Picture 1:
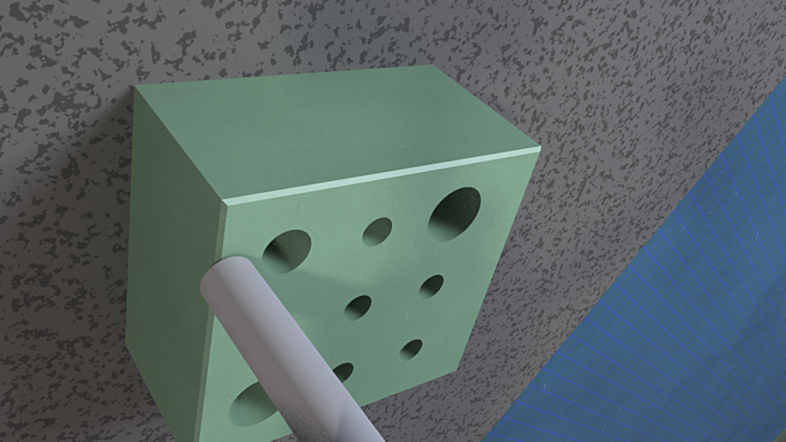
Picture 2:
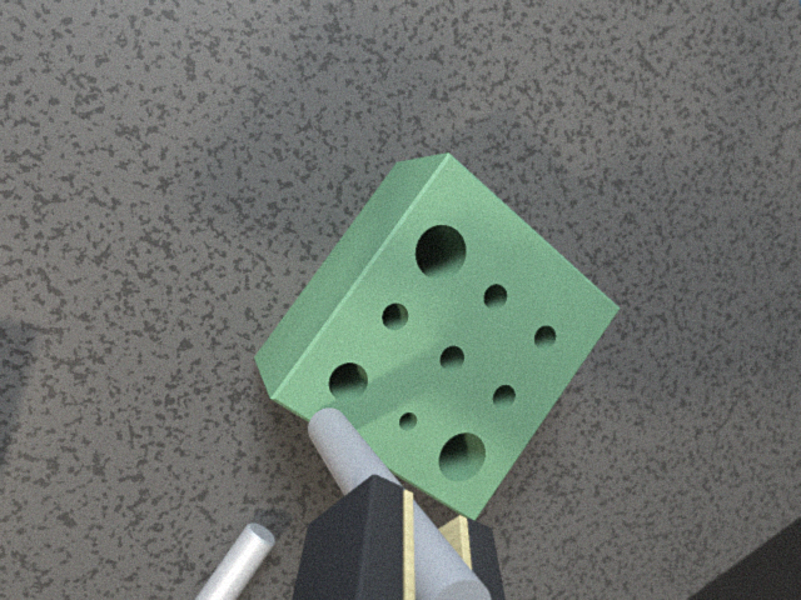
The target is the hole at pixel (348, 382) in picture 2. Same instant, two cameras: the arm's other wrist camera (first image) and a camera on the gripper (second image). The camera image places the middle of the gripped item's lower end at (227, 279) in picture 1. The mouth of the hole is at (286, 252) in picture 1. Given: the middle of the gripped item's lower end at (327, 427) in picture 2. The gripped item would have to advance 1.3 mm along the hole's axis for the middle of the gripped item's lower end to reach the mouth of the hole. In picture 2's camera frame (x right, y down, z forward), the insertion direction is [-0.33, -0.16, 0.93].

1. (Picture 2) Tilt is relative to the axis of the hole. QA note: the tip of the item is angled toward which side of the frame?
Left
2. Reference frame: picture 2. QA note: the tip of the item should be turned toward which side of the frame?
Right
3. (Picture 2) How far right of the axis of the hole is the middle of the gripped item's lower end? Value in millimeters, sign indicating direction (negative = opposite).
-6.6
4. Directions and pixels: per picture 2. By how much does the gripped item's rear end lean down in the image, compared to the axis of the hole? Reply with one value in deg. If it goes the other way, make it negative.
0
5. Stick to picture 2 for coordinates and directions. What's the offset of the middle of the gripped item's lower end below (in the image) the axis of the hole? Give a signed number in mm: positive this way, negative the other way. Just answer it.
12.2
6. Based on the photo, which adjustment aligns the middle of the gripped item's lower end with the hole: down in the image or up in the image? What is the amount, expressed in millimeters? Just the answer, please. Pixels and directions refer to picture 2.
up, 12.2 mm
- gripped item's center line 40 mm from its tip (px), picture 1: (333, 430)
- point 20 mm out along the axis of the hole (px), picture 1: (336, 314)
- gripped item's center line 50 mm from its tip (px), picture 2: (387, 512)
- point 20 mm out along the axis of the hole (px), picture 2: (367, 404)
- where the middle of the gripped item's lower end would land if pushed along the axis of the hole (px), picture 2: (326, 425)
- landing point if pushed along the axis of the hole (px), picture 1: (224, 275)
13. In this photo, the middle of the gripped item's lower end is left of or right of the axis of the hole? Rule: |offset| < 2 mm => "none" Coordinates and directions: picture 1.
left
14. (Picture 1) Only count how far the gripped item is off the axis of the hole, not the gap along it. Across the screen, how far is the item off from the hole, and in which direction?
12.7 mm to the left
